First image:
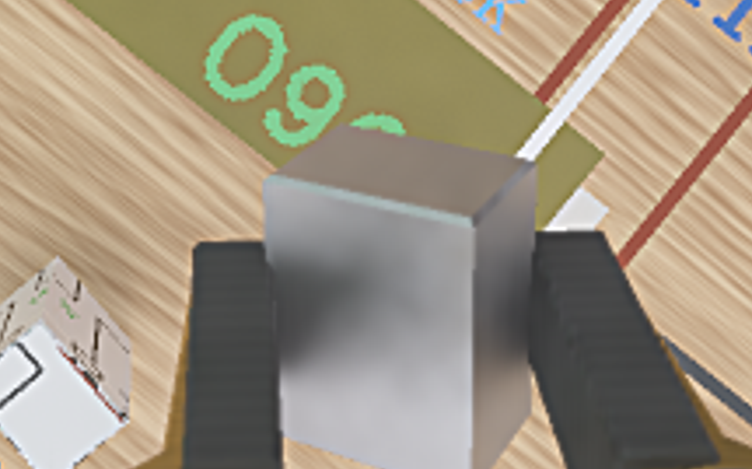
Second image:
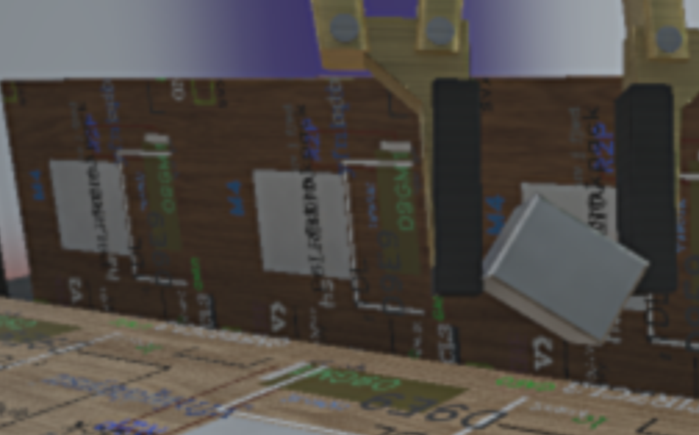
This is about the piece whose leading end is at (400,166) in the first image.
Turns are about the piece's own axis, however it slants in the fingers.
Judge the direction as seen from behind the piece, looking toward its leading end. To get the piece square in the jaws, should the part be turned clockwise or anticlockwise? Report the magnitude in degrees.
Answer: clockwise, 32°

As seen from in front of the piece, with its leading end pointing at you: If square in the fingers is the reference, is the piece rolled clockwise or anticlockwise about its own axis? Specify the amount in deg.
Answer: clockwise, 32°

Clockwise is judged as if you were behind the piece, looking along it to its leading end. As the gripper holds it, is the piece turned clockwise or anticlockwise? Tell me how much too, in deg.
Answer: anticlockwise, 32°

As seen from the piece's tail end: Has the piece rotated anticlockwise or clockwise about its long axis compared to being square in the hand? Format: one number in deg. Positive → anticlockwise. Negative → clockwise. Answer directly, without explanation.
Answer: 32
